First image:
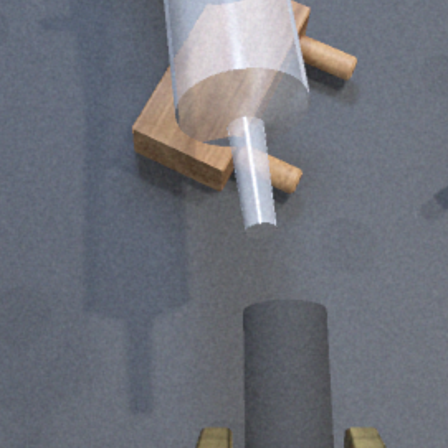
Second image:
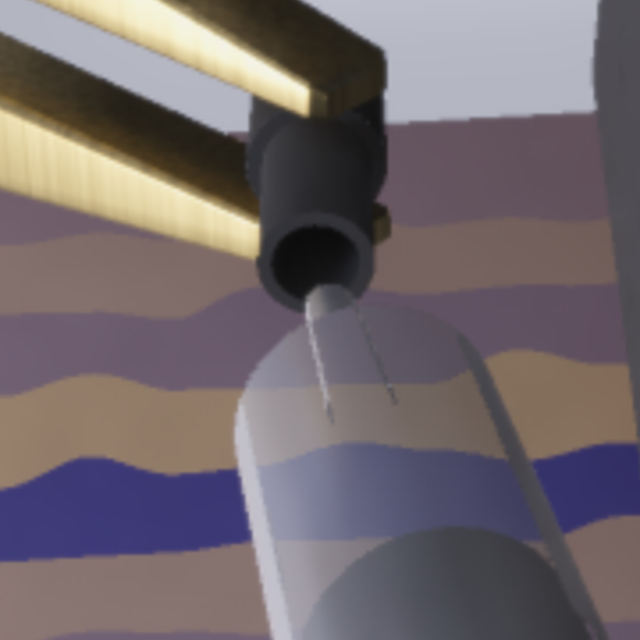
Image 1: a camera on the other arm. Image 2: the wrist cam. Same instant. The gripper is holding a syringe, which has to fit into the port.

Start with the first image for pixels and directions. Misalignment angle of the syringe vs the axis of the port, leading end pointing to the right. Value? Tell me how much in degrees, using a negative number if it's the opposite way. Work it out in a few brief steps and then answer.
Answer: Leading end at [261, 230]
30 mm back along its center line: [234, 49]
If it were straight, that would be at [256, 31]
The difference has a component of 23.7 px to the left
At about 6.88 px/mm, that's 23.7 / 6.88 = 3.4 mm
Its back end leans asin(3.4 / 30) = 7° that way, so its leading end points to the right
Answer: 7

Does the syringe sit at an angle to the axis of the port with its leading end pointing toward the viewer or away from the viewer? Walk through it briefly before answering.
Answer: Leading end at [261, 230]
30 mm back along its center line: [234, 49]
If it were straight, that would be at [256, 31]
The difference has a component of 14.5 px away from the viewer
At about 3.49 px/mm, that's 14.5 / 3.49 = 4.2 mm
Its back end leans asin(4.2 / 30) = 8° that way, so its leading end points toward the viewer
Answer: toward

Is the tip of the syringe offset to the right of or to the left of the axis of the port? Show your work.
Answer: Leading end at [261, 230], port at [284, 311]
Gap along the axis ≈ 10.8 mm
Pushed straight in, it lands at [262, 314]
Its miss has a component of 22.0 px to the left
Scale that way ≈ 8.18 px/mm
Offset = 22.0 / 8.18 = 2.7 mm
Answer: left

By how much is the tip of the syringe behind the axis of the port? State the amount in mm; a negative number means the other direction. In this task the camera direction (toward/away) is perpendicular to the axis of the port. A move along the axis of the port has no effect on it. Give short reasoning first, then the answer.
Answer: The first image: leading end at [261, 230], port at [284, 311]
The second image: leading end at [330, 307], port at [316, 263]
Let g be the gap along the axis, d the offset away from the first image's camera, and s the offset to the right in the first image
s ≈ -2.7 mm
In the first image it looks 10.1 mm out along the axis: 0.96 g - 0.26 d = 10.1
In the second image it looks 1.2 mm across the axis (right is positive): 1.0 d - 0.02 s = 1.2
Solving: g = 10.8 mm, d = 1.1 mm
Answer: 1.1

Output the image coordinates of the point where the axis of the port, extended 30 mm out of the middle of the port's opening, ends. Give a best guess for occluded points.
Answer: [277, 93]

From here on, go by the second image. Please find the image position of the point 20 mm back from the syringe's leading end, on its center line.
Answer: [369, 432]

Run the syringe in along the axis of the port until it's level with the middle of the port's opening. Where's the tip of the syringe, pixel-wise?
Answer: [330, 236]

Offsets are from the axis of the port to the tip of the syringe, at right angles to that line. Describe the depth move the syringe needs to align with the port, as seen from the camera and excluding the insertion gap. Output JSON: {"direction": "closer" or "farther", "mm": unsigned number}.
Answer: {"direction": "farther", "mm": 2.7}

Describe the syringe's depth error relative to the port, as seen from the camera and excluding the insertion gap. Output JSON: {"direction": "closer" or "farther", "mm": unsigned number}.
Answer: {"direction": "closer", "mm": 2.7}

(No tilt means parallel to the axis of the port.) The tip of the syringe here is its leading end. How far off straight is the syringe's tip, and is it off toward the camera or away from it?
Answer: 6°, away from the camera

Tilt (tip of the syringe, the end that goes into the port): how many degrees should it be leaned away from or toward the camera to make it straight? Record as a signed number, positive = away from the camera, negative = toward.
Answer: -6°
